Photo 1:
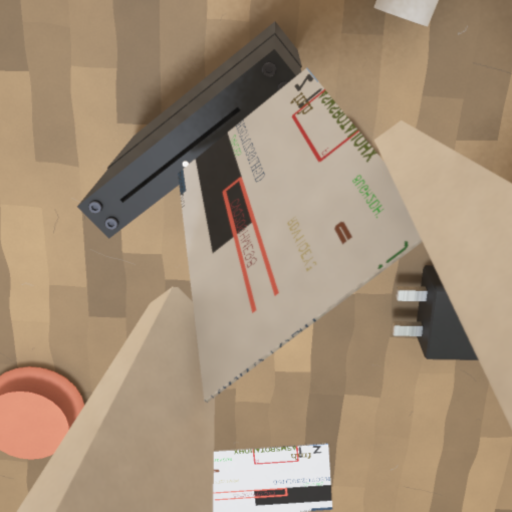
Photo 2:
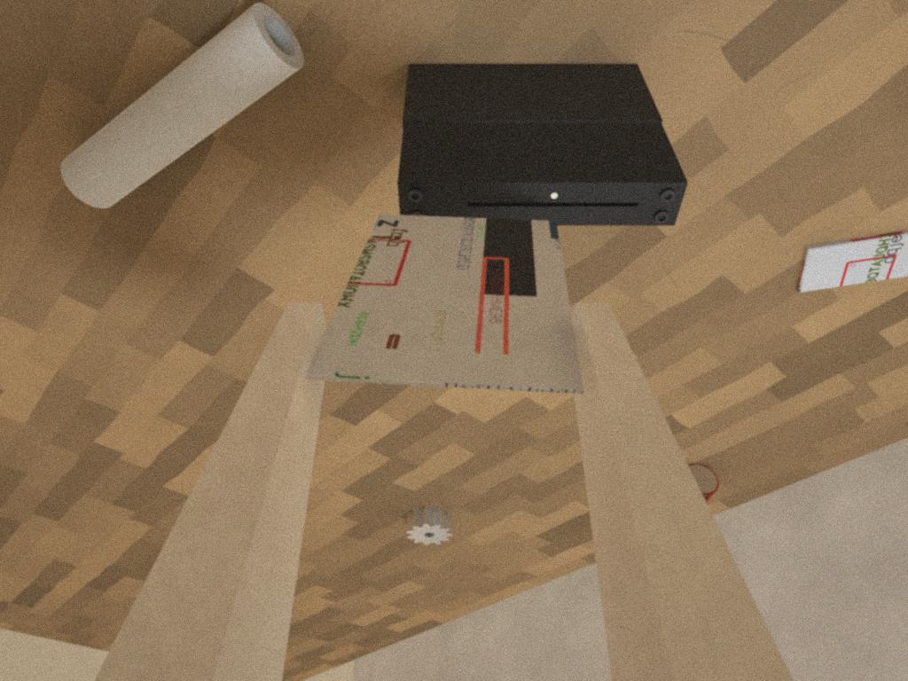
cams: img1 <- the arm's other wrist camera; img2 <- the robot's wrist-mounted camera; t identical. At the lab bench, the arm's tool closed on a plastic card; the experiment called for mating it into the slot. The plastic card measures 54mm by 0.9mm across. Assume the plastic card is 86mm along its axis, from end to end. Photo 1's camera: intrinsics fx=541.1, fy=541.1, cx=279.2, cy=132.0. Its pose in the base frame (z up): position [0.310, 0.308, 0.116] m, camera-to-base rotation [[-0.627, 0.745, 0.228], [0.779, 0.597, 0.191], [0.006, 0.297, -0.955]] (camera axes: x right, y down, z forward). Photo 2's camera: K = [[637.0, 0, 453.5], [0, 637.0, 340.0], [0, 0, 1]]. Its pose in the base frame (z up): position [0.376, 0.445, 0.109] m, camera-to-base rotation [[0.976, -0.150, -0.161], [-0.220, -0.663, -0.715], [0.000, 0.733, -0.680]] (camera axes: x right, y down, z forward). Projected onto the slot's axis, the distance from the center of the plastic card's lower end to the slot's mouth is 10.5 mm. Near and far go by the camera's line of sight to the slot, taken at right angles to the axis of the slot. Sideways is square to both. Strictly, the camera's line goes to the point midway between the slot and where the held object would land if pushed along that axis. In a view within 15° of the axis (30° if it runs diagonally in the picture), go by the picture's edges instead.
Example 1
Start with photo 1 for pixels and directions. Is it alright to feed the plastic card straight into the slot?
No. Swing the plastic card's rear end 15 degrees to the left and 4 degrees nearer to the camera, pivoting on its tip. Move the plastic card 15.6 mm to the left and 22.8 mm further from the camera. Then push it straight in.
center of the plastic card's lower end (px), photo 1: (242,121)
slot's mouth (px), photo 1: (178,156)
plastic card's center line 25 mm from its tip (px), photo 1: (256,158)
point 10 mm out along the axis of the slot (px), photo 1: (173,166)
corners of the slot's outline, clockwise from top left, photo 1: (121,198), (236,107), (239,111), (124,201)
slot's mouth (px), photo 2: (552,204)
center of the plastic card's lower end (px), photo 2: (467,218)
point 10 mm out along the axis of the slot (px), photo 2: (556,223)
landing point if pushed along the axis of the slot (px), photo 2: (467,198)
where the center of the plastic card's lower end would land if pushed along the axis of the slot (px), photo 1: (244,113)
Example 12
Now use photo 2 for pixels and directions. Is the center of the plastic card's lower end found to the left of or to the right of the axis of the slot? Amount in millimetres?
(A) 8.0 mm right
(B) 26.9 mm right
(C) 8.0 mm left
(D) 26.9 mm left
D
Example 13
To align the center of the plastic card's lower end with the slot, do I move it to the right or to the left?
right
